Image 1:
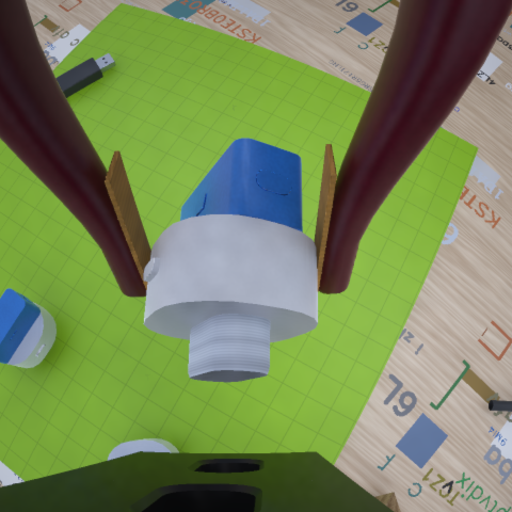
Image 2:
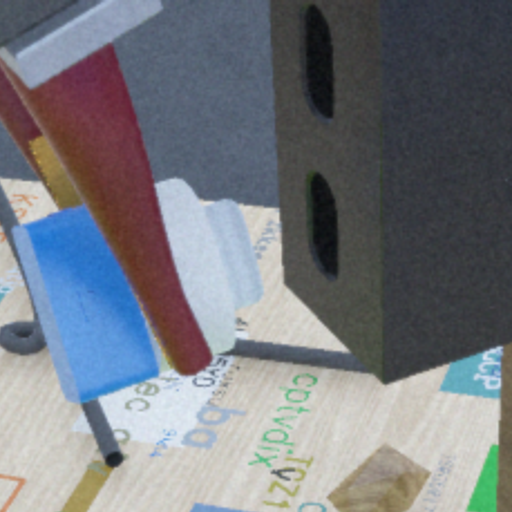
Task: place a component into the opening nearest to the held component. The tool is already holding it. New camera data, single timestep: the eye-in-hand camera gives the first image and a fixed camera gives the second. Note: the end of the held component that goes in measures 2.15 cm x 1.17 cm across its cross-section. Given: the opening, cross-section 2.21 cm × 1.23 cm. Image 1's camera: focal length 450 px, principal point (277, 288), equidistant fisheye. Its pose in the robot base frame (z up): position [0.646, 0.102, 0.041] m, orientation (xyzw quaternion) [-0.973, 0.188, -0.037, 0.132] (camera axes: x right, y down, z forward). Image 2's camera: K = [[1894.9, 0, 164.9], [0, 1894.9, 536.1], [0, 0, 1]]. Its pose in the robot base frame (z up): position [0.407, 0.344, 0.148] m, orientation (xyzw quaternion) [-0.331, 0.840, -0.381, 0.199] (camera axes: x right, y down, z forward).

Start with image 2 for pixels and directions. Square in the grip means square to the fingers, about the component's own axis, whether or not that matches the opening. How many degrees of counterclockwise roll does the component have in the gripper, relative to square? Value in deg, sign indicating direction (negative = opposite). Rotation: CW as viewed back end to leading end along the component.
29
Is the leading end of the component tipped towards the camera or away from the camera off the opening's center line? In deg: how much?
Towards, 3 degrees
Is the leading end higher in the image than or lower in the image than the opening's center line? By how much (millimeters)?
0 mm
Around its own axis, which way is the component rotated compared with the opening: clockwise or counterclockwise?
Counterclockwise
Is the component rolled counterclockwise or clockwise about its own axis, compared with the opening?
Counterclockwise
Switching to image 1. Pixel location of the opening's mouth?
(227, 464)
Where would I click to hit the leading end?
(226, 376)
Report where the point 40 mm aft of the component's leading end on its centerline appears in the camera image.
(234, 196)
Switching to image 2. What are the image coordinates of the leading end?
(244, 250)
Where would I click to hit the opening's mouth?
(322, 226)
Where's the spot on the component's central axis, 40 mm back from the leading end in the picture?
(59, 311)
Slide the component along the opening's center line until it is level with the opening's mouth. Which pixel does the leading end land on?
(322, 226)
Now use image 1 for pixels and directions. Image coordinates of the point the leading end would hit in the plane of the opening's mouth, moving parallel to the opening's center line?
(227, 464)
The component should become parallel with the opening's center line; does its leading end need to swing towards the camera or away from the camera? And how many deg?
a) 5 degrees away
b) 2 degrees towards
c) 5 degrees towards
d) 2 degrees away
d
